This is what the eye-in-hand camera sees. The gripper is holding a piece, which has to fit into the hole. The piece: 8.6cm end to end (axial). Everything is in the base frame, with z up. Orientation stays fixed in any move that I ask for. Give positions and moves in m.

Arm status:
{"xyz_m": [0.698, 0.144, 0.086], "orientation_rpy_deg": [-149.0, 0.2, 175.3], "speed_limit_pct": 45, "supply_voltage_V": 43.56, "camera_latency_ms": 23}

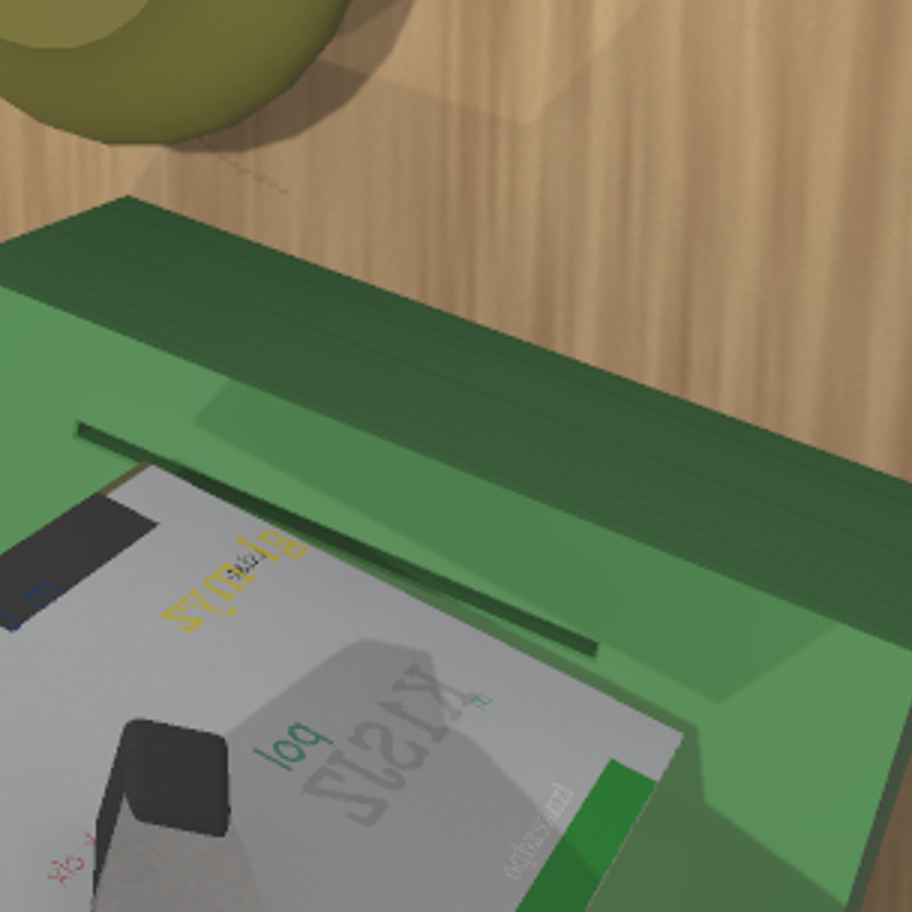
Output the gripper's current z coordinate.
0.086 m
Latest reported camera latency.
23 ms
